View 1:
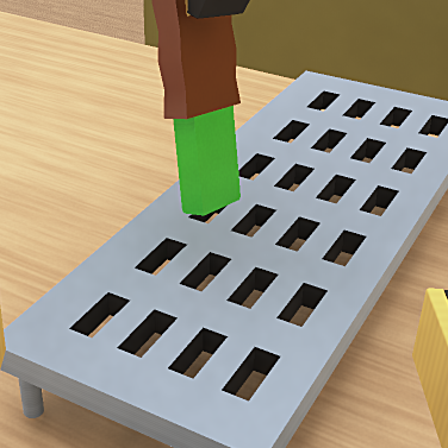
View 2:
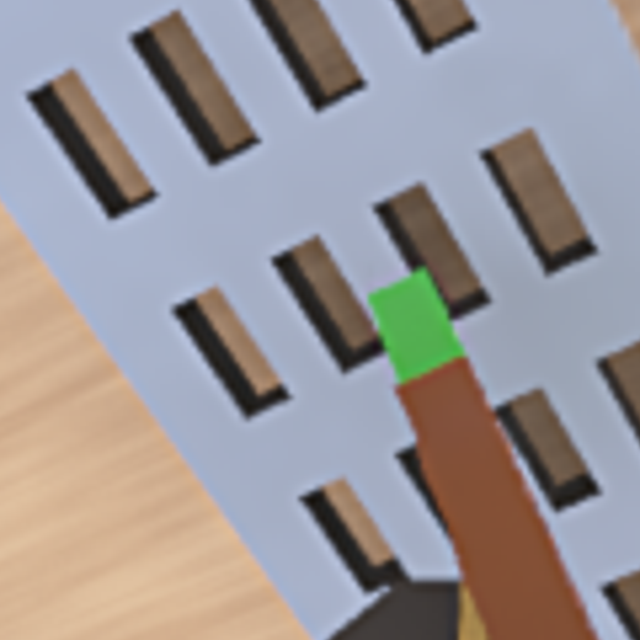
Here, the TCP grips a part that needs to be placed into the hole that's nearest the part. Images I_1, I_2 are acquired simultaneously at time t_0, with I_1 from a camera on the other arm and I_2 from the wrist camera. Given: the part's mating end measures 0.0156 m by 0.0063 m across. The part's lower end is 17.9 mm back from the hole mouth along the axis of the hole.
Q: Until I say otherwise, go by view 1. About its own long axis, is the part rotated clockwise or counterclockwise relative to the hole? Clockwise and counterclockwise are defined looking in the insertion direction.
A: clockwise
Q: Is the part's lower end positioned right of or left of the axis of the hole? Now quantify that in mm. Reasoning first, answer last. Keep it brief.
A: Tip at [212, 206], hole at [206, 271]
Gap along the axis ≈ 17.9 mm
Pushed straight in, it lands at [211, 265]
Its miss has a component of 5.4 px right
Scale that way ≈ 3.94 px/mm
Offset = 5.4 / 3.94 = 1.4 mm
Answer: 1.4 mm right
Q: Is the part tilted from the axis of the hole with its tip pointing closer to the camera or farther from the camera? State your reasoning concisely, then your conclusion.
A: If it were straight, the part would be seen about 58° from end-on
It's seen about 75° from end-on
Its rear end leans 75 - 58 = 17° farther from the camera, so its tip points closer to the camera
Answer: closer
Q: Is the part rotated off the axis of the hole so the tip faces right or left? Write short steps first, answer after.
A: Tip at [212, 206]
30 mm back along its center line: [201, 83]
If it were straight, that would be at [213, 93]
The difference has a component of 12.8 px left
At about 4.35 px/mm, that's 12.8 / 4.35 = 2.9 mm
Its rear end leans asin(2.9 / 30) = 6° that way, so its tip points right
Answer: right
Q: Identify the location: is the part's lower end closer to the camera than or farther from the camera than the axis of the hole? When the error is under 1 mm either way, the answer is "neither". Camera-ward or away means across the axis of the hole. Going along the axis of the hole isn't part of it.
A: farther
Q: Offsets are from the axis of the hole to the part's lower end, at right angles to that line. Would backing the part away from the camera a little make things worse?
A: Yes
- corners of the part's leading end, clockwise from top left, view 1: [184, 213], [220, 197], [239, 199], [203, 215]
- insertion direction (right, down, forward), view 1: [0.00, 0.85, 0.53]
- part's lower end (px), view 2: [425, 341]
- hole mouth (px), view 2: [433, 255]
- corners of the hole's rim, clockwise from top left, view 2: [371, 206], [422, 180], [493, 302], [442, 326]
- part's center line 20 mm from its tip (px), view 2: [468, 443]
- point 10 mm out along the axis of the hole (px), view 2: [422, 289]
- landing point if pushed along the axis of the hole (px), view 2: [444, 276]
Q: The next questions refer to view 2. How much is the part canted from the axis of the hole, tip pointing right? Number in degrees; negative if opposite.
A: -18
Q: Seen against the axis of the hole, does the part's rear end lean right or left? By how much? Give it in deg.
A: 18 degrees right
